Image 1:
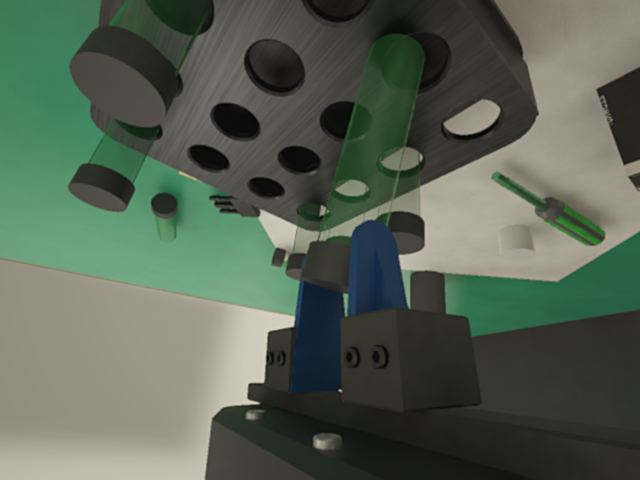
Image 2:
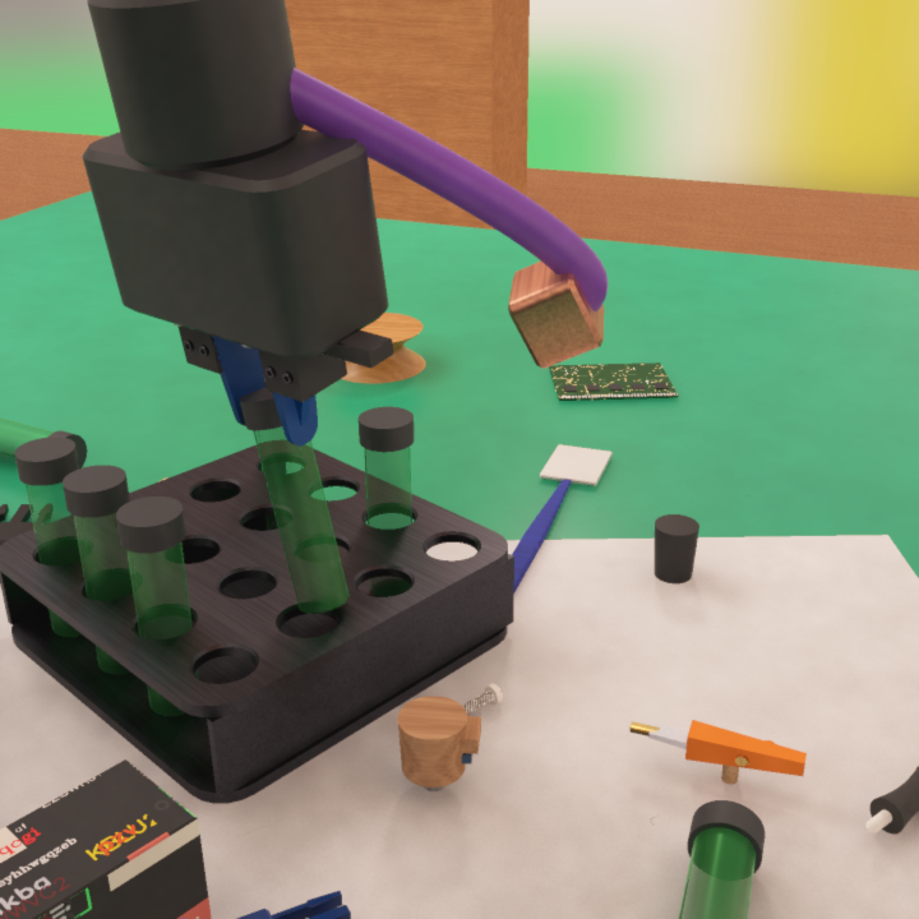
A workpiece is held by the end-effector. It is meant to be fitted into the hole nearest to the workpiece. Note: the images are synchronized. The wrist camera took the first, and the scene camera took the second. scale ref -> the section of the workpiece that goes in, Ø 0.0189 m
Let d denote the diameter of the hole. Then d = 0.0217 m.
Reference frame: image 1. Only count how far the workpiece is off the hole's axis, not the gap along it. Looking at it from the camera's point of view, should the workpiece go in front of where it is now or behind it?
behind

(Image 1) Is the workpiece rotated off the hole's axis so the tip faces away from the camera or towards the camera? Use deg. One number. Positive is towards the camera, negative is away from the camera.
10

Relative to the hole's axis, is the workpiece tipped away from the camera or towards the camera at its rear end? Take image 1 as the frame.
away

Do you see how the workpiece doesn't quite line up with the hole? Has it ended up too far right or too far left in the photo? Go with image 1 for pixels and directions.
It's ended up too far left.
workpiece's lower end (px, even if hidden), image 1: [396, 56]
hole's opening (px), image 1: [415, 66]
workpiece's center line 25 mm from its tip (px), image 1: [381, 118]
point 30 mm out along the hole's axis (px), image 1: [415, 128]
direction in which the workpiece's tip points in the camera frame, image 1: [0.26, -0.94, 0.23]
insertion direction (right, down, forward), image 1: [0.13, -0.89, 0.43]
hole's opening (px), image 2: [308, 619]
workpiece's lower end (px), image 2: [324, 603]
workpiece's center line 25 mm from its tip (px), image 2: [308, 541]
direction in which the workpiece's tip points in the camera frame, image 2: [0.20, 0.94, 0.27]
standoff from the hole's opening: 2 mm
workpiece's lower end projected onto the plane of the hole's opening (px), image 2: [325, 608]
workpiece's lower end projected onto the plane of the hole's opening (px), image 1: [396, 52]
